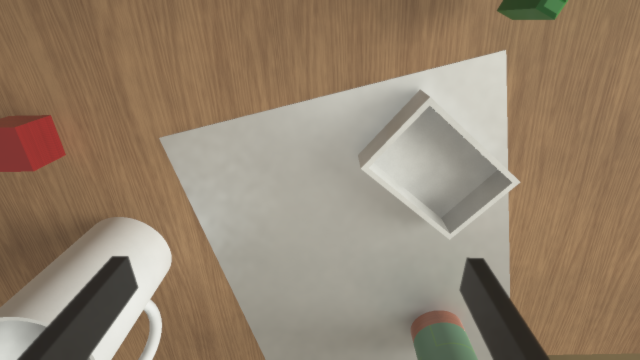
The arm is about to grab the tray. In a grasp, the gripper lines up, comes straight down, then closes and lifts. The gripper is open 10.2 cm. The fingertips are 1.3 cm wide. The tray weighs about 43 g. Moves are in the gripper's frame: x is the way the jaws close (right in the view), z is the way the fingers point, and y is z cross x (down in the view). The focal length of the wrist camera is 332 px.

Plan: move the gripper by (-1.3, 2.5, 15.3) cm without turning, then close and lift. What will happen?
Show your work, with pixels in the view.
Open fingertips: (231, 160) and (365, 160)
Their height above the table: 1.3 cm
Way in: a finger hits the tray at (368, 167).
Answer: A finger hits the tray on the way in.

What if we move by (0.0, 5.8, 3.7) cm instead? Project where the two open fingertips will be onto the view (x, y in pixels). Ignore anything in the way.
(204, 312) and (413, 314)

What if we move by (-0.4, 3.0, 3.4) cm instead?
(182, 272) and (412, 273)
